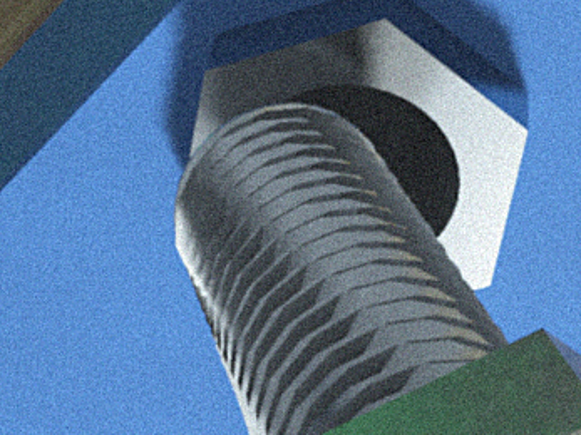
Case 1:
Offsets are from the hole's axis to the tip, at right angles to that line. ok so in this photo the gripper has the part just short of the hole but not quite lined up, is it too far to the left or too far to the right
too far to the left
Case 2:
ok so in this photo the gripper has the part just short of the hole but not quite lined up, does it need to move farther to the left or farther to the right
farther to the right
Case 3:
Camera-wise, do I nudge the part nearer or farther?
farther
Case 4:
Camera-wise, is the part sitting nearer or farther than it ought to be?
nearer
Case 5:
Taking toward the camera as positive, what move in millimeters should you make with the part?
-1.1 mm
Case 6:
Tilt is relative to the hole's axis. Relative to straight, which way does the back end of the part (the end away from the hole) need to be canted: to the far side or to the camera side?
Far side
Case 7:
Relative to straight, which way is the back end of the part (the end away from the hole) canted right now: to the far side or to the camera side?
Camera side
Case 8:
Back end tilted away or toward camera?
toward
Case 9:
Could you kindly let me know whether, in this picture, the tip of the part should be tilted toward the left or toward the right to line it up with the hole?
The tip should be tilted toward the right.
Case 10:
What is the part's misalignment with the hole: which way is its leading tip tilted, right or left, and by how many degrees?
Left, 16 degrees
